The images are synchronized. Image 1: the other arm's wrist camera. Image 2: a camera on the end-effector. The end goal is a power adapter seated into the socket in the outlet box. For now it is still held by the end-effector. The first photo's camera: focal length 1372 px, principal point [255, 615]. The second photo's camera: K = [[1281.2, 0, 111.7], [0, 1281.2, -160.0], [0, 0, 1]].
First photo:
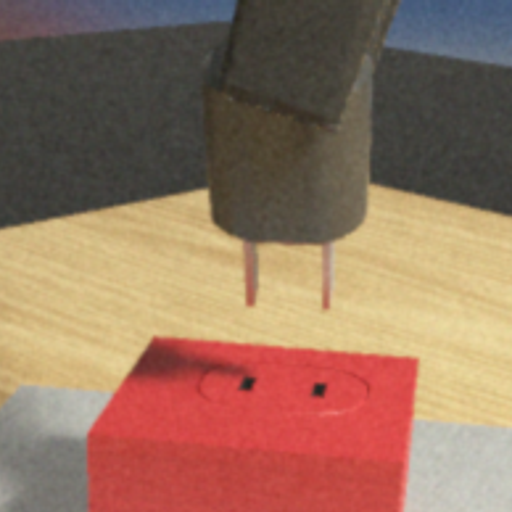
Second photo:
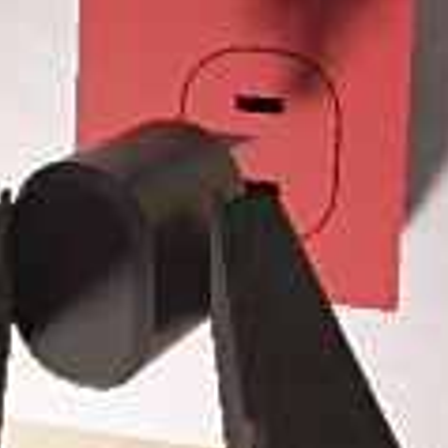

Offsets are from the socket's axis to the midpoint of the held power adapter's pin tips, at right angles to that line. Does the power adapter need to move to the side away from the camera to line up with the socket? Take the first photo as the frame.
Yes
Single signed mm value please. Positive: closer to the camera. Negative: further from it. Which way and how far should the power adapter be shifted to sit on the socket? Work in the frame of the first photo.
-1.5
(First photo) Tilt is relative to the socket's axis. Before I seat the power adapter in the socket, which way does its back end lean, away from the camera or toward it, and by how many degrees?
Toward the camera, by 18 degrees.
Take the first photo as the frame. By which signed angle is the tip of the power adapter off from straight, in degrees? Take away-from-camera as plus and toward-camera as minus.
+18°
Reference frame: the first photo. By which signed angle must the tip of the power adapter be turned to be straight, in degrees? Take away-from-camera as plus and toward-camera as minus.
-18°
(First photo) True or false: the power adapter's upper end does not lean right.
true
